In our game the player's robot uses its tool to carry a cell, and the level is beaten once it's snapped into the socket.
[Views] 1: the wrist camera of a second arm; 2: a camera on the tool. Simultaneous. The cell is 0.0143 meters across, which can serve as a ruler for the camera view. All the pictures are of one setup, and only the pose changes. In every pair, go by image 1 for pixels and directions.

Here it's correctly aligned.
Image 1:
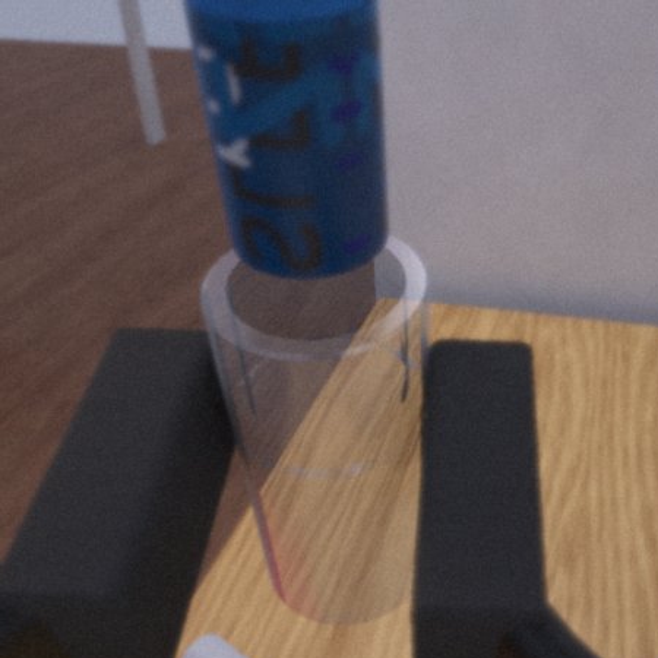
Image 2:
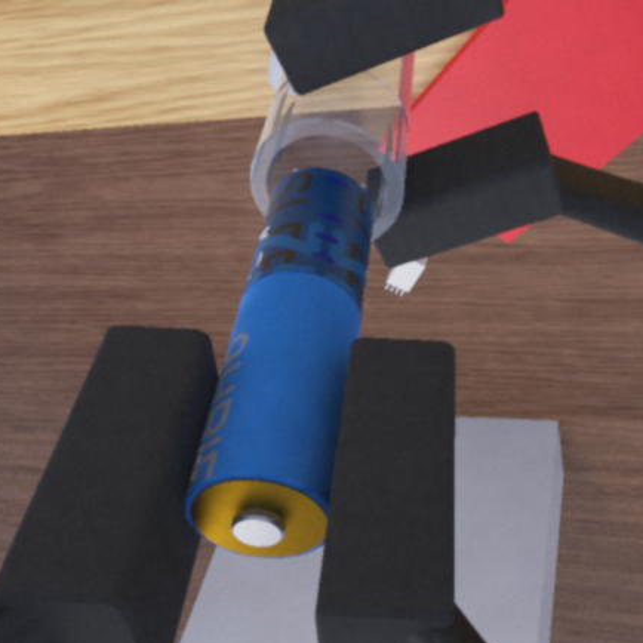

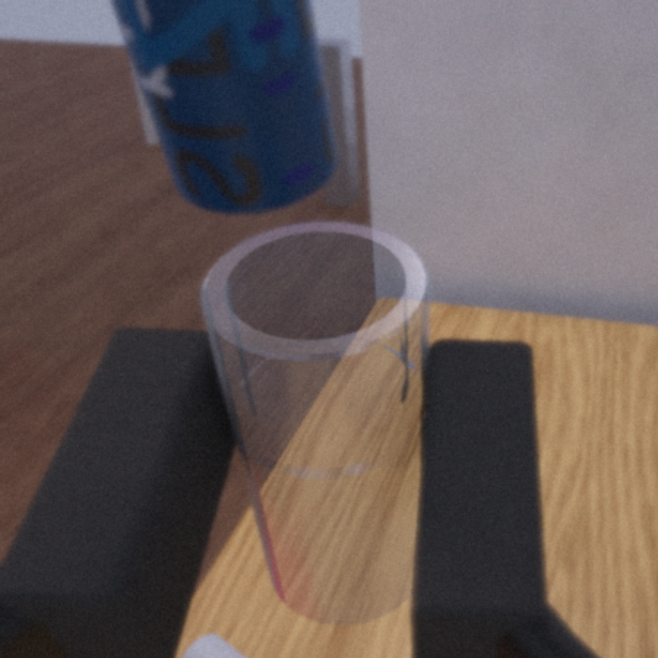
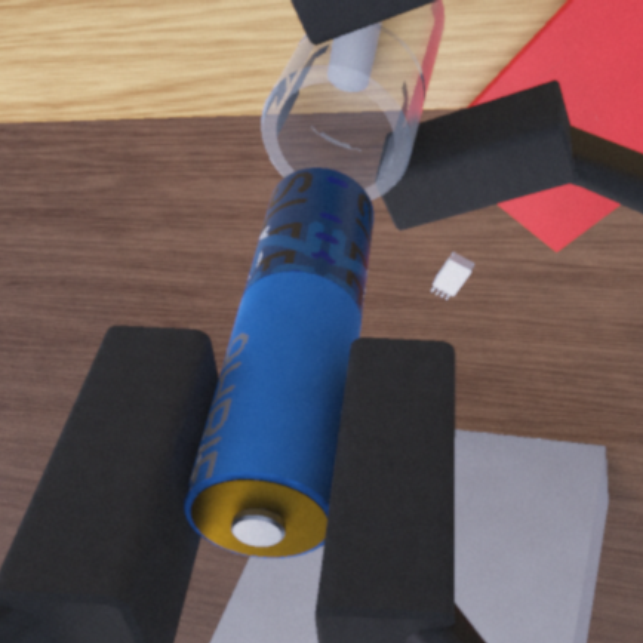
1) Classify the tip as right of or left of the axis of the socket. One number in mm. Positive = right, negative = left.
-4
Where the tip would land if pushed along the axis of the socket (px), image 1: [274, 270]

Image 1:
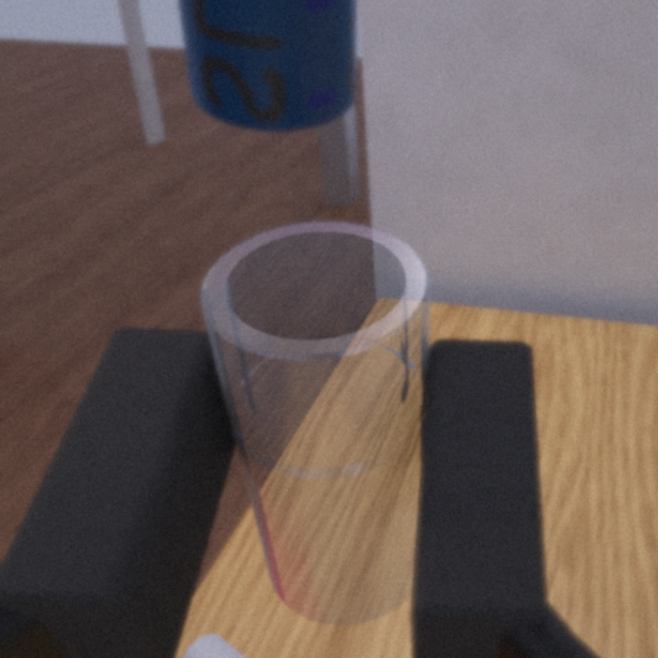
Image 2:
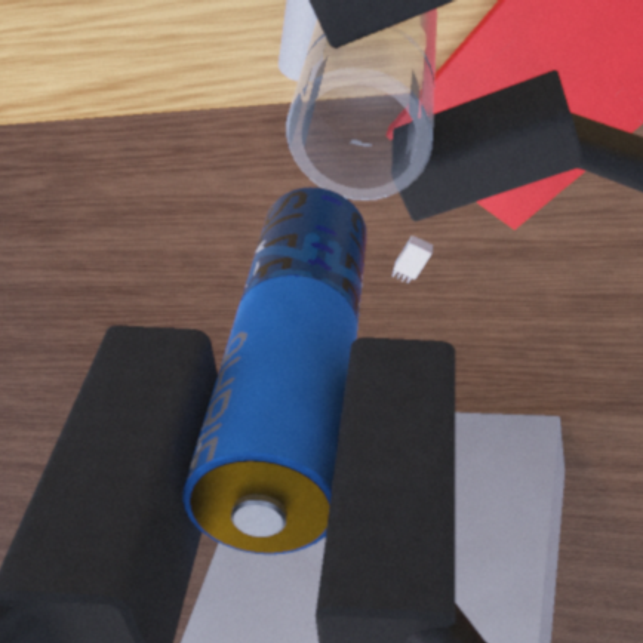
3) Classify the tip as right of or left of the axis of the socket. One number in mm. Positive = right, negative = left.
-2
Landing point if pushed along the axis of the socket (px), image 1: [295, 241]

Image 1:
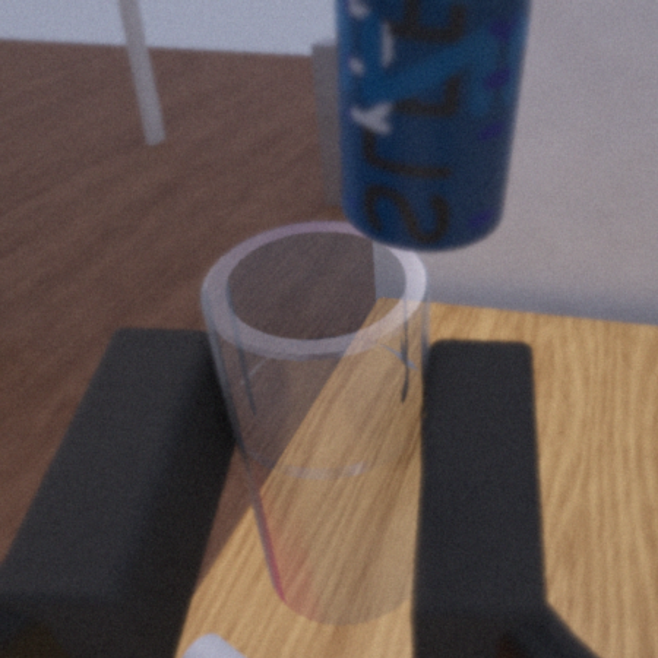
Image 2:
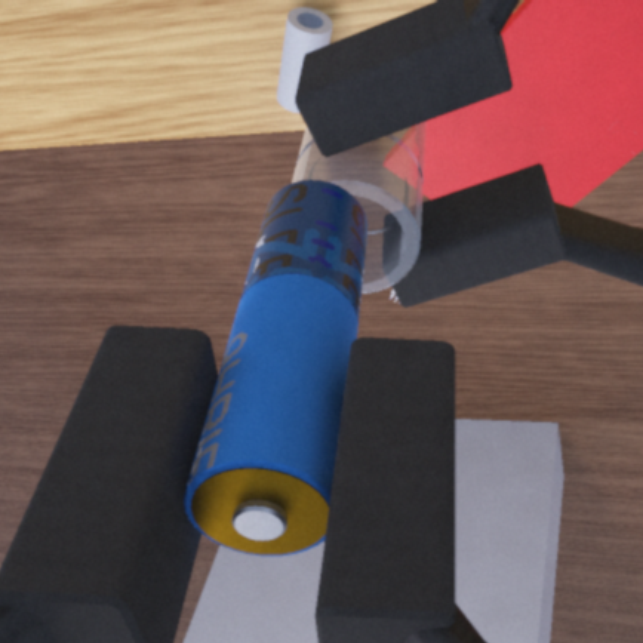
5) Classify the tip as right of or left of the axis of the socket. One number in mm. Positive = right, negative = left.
10
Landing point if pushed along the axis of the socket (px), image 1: [423, 288]

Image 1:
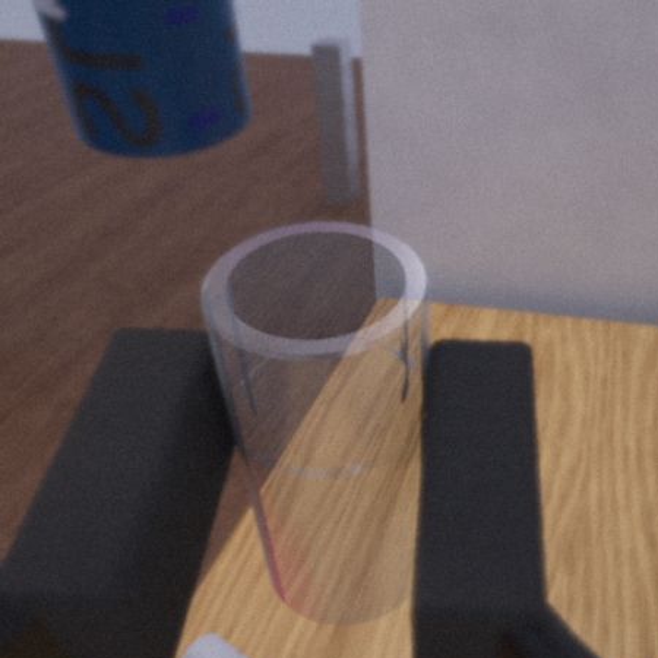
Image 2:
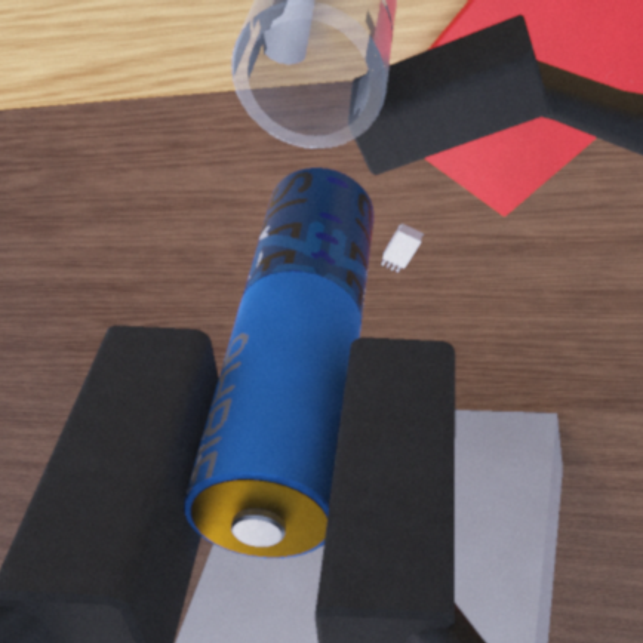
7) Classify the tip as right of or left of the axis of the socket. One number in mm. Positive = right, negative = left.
-11
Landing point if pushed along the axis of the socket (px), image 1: [201, 267]

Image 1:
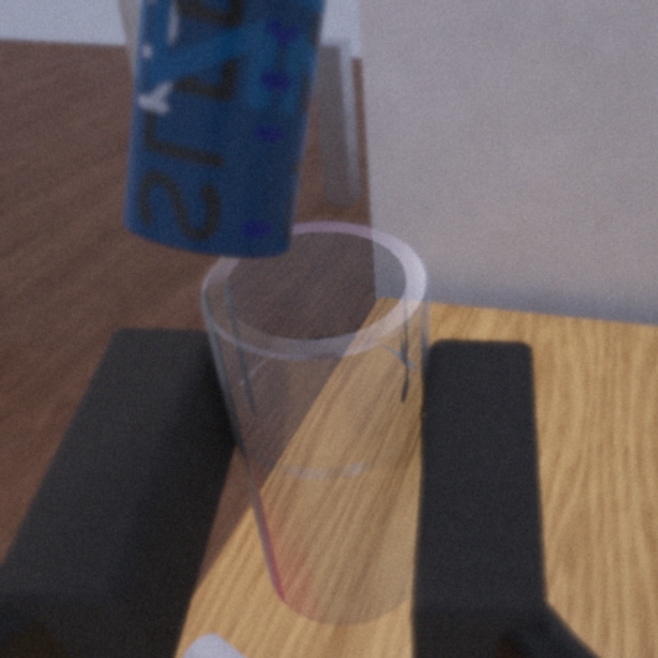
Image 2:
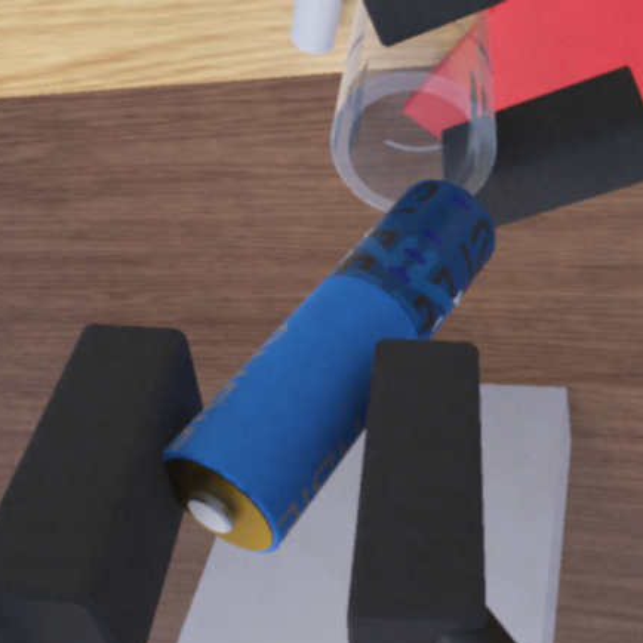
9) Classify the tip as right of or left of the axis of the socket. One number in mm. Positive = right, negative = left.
-9
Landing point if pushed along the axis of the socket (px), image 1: [220, 289]
